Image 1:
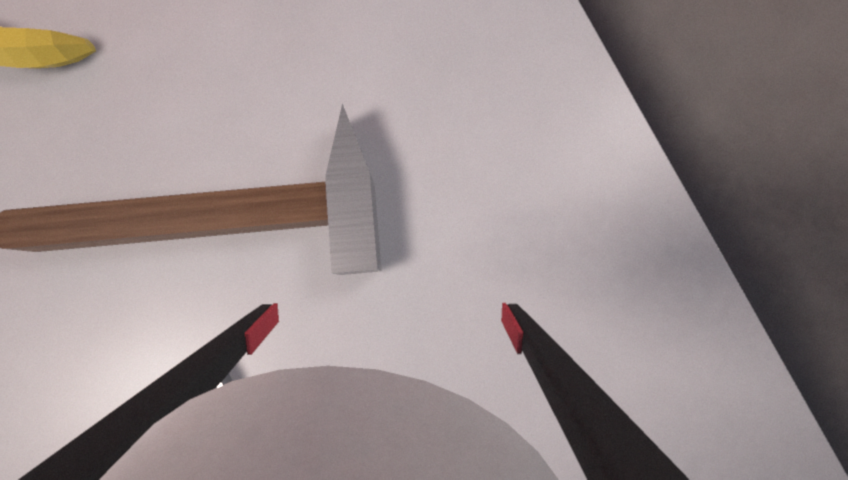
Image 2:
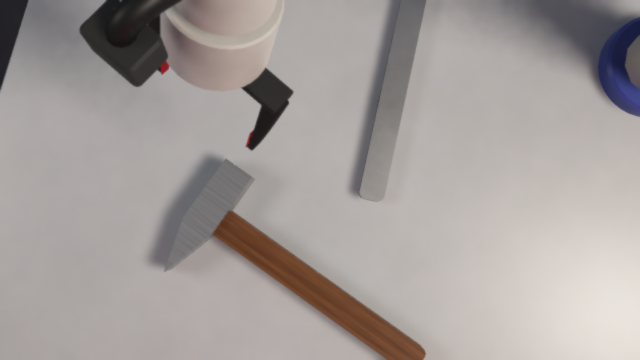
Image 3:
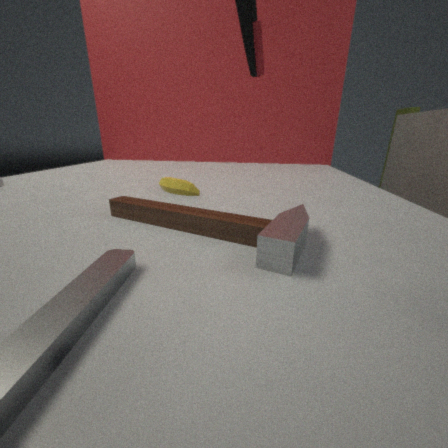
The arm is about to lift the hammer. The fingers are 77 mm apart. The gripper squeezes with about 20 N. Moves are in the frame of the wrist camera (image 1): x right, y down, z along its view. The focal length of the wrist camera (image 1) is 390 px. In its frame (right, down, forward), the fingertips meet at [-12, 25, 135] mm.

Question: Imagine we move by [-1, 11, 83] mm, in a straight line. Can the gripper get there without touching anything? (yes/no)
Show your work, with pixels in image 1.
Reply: Path of the gripper's tip: [390, 312] to [401, 304]
Height above the table: 129 mm to 45 mm
Nothing is in the way.
Answer: yes
